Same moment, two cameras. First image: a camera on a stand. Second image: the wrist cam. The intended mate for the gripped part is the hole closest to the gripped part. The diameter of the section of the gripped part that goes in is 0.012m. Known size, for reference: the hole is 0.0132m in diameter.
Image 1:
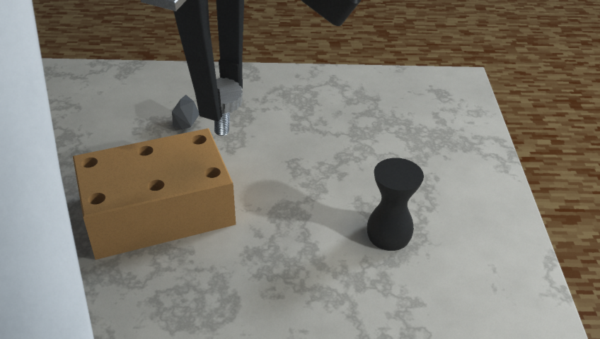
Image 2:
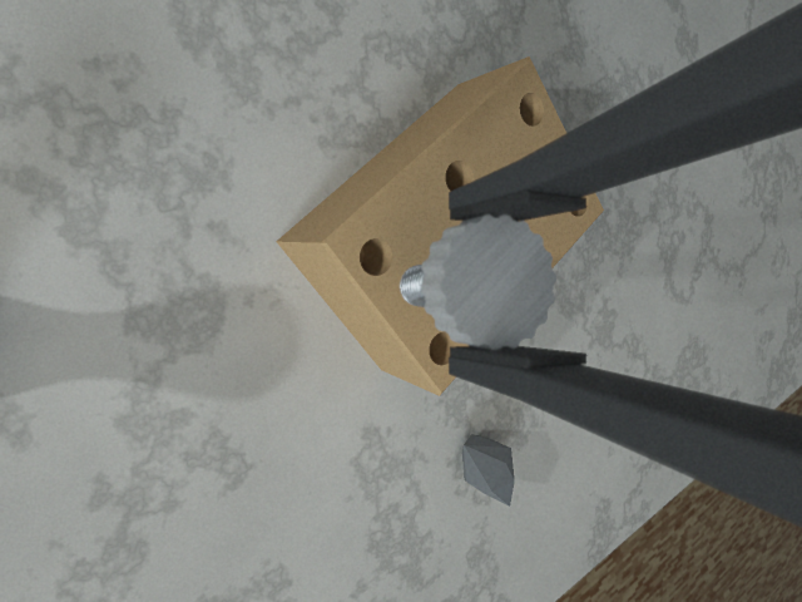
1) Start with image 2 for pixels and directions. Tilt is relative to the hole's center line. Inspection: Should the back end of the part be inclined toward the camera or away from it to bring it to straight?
The back end should be inclined 9° away from the camera.
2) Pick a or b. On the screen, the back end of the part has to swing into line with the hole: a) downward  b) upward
a
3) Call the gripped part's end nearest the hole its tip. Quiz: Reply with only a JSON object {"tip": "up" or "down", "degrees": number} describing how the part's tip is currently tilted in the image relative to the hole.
{"tip": "down", "degrees": 5}
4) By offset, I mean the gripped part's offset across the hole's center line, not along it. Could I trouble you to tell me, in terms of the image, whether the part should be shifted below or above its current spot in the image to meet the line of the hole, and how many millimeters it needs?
Above, 7.5 mm
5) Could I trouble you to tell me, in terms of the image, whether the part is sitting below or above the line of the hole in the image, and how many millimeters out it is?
Below, 7.5 mm
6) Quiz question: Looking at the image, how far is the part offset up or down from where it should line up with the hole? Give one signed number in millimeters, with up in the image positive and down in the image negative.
-7.5 mm
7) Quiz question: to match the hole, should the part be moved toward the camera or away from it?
Away from it
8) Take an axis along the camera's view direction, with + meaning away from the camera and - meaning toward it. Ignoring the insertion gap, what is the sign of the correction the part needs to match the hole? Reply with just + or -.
+
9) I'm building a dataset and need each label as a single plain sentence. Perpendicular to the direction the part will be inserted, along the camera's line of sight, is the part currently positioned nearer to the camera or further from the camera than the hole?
It is positioned nearer to the camera.
